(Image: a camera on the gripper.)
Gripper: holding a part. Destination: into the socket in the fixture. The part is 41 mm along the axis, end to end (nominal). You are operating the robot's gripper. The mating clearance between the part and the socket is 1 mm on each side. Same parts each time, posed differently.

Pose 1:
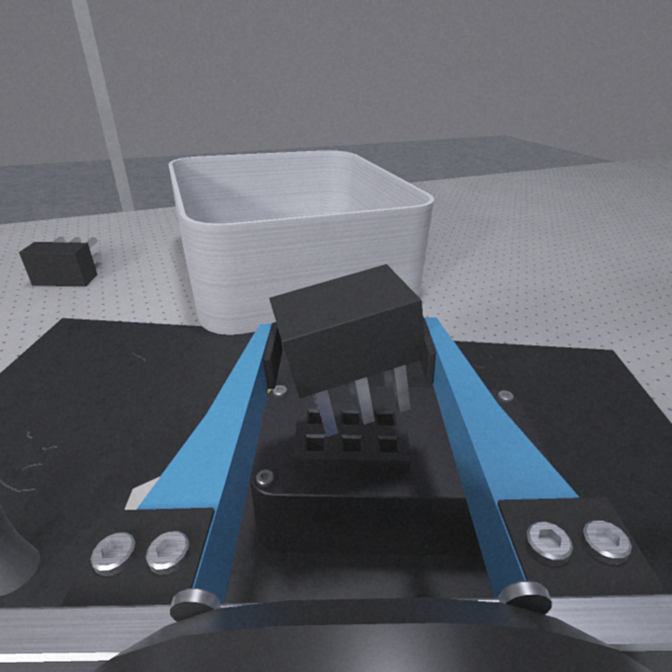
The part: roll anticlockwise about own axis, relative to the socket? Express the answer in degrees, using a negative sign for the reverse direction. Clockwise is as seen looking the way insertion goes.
16
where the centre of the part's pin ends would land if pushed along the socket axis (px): (359, 429)

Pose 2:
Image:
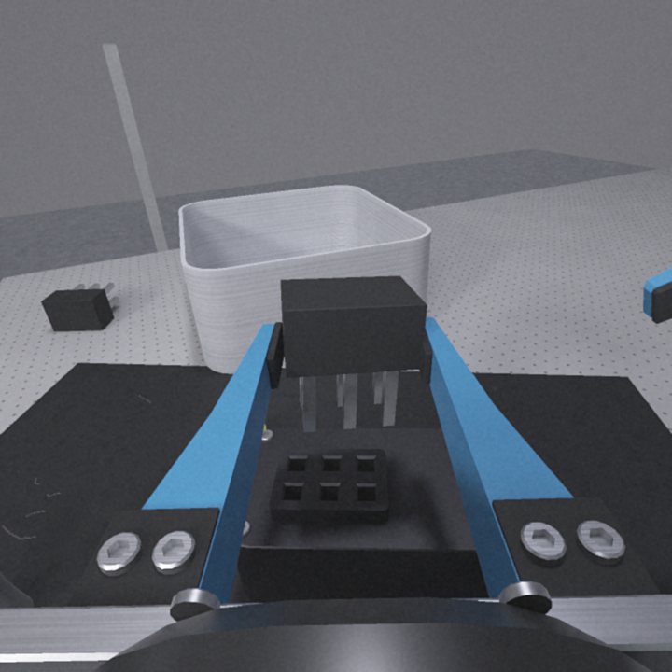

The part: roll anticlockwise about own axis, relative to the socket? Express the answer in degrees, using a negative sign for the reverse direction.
11
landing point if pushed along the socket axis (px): (347, 465)
